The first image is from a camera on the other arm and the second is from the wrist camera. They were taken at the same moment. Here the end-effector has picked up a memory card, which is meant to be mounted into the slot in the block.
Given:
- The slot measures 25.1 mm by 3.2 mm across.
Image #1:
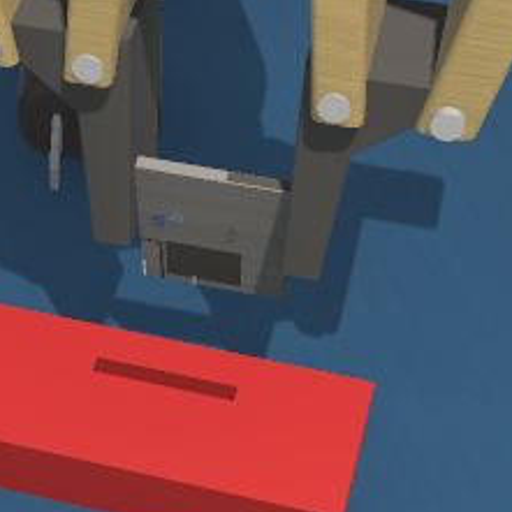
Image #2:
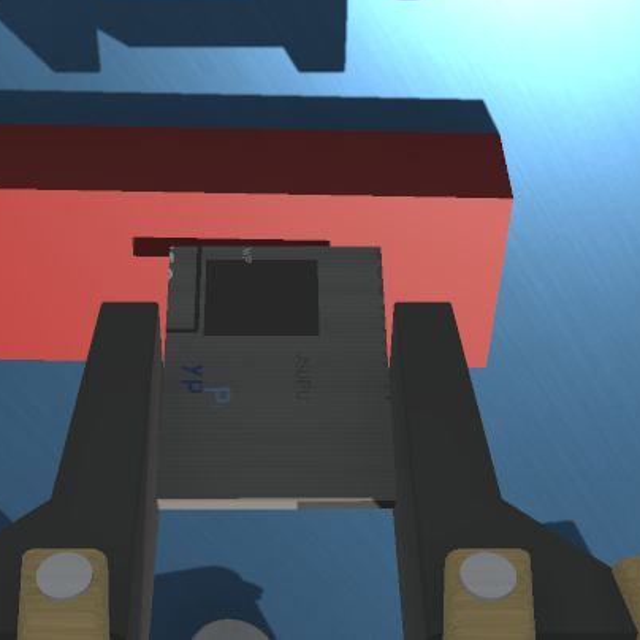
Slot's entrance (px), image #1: x=164, y=378
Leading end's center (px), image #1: x=214, y=282
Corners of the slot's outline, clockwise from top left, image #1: x=97, y=356, x=237, y=386, x=233, y=401, x=92, y=370
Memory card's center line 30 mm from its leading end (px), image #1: x=213, y=181
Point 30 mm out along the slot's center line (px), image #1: x=168, y=257
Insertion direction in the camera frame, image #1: [0.02, 0.59, 0.80]
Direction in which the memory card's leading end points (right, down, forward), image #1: [0.08, 0.40, 0.91]
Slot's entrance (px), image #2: x=231, y=248
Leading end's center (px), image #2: x=275, y=250
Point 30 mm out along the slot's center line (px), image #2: x=224, y=422
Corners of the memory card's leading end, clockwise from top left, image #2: x=170, y=245, x=380, y=245, x=379, y=256, x=171, y=256
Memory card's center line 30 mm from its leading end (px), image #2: x=276, y=487
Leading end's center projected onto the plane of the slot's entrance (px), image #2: x=275, y=177
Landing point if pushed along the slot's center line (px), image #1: x=210, y=336
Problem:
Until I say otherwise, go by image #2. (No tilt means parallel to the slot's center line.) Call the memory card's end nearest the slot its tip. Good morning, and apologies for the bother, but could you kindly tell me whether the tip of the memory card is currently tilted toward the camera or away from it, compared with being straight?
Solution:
Toward
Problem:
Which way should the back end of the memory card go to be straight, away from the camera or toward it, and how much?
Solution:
Toward the camera, 13 degrees.
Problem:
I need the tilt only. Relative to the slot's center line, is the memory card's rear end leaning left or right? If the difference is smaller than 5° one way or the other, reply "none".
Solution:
none
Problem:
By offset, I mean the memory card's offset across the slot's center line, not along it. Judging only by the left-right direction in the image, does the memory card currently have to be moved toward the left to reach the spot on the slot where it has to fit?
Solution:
Yes
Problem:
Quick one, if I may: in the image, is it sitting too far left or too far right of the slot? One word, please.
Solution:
right
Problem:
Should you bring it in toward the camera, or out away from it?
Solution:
Out away from it
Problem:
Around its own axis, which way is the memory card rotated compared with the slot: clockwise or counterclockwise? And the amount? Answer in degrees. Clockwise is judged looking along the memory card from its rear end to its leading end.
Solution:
Counterclockwise, 1°
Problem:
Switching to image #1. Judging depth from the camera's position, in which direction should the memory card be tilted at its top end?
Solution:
Away from the camera's position
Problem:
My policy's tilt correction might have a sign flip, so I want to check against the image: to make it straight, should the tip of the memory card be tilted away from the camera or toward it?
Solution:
The tip should be tilted toward the camera.
